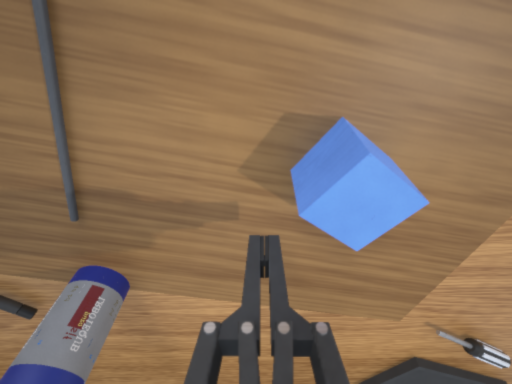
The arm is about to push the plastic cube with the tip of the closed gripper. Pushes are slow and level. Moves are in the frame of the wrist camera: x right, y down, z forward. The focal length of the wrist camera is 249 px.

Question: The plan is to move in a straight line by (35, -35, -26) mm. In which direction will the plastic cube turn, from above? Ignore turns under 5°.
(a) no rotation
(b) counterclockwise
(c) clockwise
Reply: c

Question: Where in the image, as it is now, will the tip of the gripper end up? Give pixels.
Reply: (337, 185)

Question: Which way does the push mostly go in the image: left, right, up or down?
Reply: right

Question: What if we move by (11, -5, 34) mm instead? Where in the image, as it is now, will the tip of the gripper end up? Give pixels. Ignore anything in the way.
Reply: (278, 228)

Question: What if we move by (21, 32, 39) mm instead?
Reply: (290, 275)

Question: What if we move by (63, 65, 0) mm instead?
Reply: (369, 352)

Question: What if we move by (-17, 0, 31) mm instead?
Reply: (239, 235)
